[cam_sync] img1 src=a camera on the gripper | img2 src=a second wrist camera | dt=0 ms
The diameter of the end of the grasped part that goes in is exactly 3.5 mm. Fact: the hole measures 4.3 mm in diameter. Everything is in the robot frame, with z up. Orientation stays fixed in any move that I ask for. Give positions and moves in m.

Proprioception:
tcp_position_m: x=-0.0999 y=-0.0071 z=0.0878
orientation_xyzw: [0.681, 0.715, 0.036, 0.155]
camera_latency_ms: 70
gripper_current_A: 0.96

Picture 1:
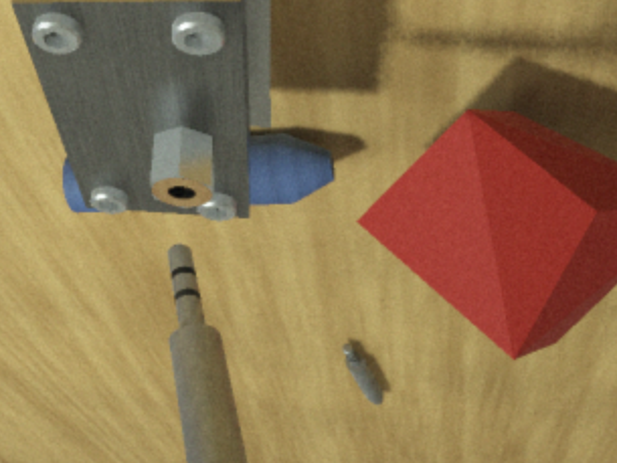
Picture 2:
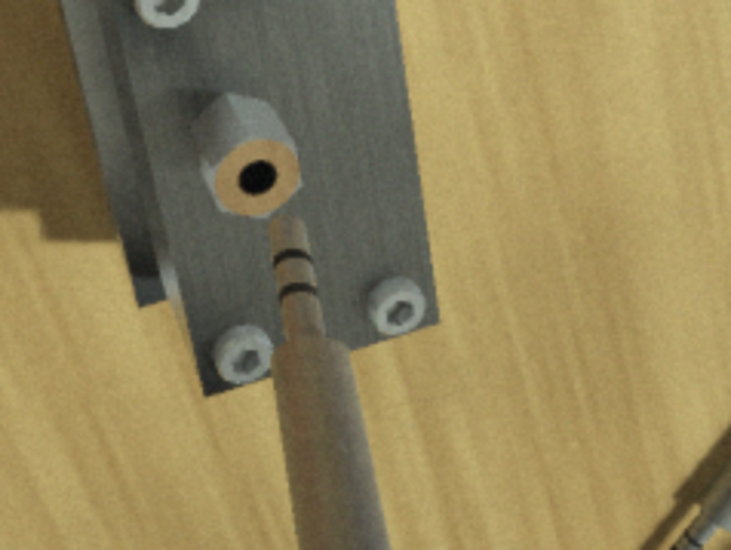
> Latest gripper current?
0.96 A

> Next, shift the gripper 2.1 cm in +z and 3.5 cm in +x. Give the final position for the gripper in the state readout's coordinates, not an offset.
x=-0.0649 y=-0.0071 z=0.1088

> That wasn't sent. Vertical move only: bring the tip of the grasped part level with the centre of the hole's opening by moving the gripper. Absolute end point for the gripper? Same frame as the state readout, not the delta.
x=-0.0999 y=-0.0071 z=0.0792
